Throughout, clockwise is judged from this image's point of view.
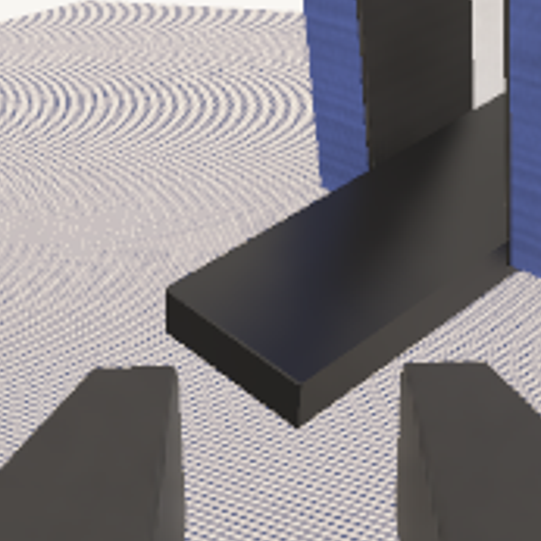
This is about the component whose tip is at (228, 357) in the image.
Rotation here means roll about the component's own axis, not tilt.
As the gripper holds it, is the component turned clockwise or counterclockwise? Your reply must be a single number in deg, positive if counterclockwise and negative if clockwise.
-12

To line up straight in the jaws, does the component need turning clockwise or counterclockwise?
Counterclockwise
